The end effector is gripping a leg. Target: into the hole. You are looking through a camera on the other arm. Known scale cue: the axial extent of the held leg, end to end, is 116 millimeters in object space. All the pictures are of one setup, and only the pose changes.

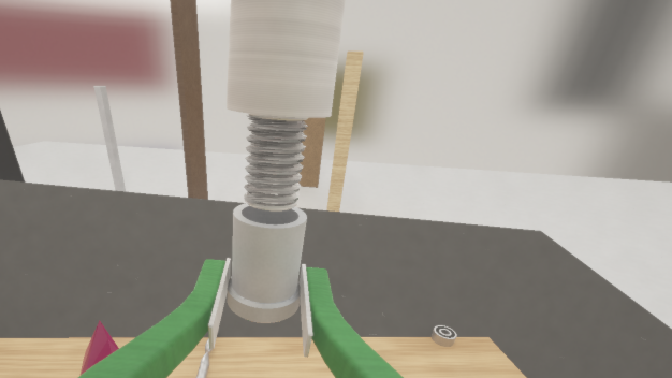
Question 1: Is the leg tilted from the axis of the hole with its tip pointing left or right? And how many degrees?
0°
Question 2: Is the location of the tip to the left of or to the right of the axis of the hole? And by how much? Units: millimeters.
0.0 mm
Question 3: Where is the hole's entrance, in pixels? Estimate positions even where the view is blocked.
(270, 213)
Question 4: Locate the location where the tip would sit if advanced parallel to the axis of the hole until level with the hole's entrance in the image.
(270, 213)

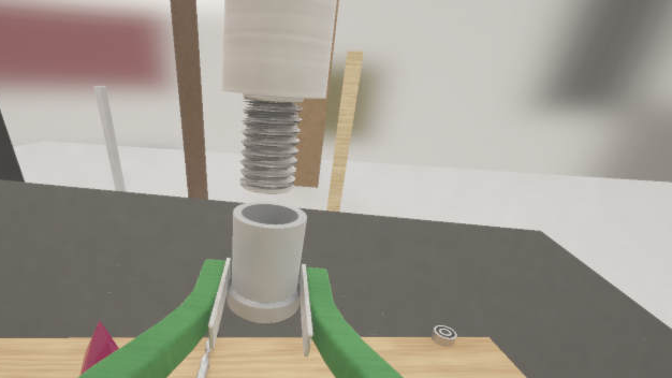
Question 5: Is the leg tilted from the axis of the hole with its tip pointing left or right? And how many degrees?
0°
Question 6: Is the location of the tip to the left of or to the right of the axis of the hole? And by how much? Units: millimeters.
left, 1.6 mm
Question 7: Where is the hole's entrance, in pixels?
(270, 213)
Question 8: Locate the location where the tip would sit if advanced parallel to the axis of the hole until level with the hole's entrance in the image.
(265, 210)

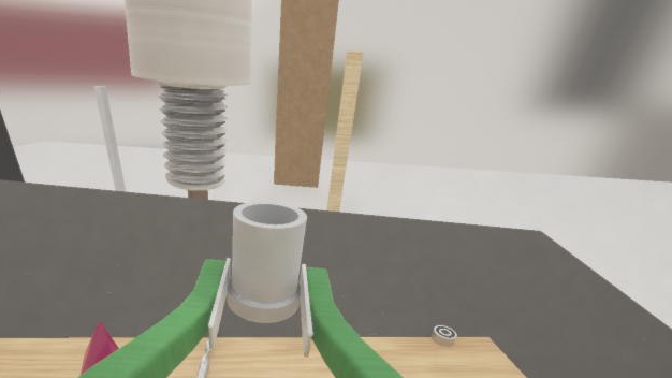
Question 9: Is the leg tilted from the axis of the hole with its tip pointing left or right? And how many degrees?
left, 1°
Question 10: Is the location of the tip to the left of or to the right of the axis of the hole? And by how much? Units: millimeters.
left, 20.6 mm
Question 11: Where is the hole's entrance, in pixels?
(270, 213)
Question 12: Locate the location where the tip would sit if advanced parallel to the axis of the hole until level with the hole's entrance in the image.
(197, 214)

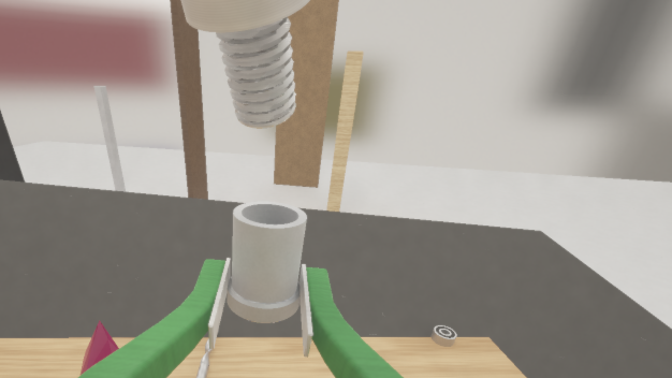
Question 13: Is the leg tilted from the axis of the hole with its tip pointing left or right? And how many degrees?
right, 11°
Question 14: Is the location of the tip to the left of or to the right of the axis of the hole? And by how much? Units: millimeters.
left, 3.2 mm
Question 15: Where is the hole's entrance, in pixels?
(270, 213)
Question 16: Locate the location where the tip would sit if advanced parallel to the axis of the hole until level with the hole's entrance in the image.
(259, 209)

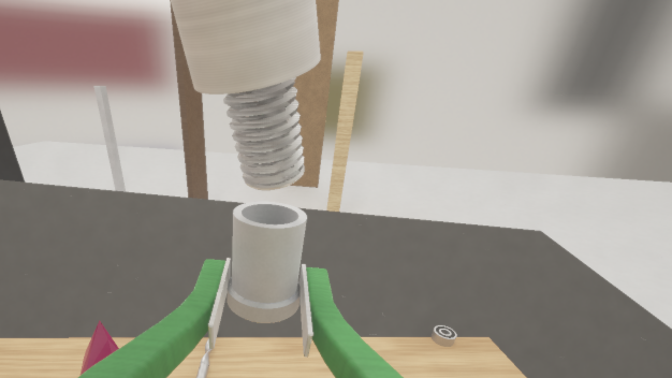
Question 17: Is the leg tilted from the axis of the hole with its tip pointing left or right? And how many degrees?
right, 14°
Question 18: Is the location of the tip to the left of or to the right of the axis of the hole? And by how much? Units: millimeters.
right, 0.2 mm
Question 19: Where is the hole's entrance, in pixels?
(270, 213)
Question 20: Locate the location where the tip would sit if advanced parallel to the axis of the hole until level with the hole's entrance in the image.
(270, 222)

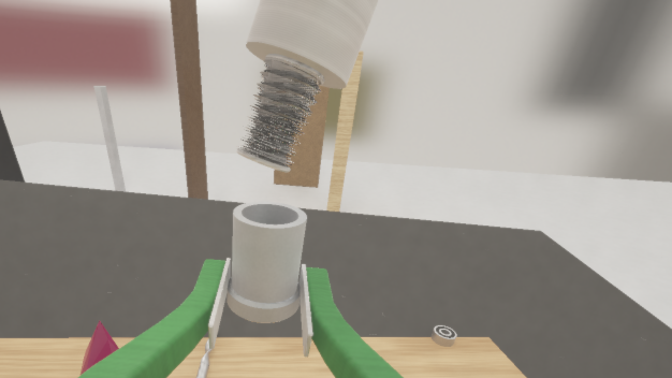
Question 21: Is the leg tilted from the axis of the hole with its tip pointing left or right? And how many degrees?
left, 16°
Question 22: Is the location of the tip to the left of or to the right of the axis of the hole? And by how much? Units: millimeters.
left, 3.1 mm
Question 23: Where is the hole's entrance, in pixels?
(270, 213)
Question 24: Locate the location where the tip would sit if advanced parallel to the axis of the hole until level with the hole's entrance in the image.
(259, 212)
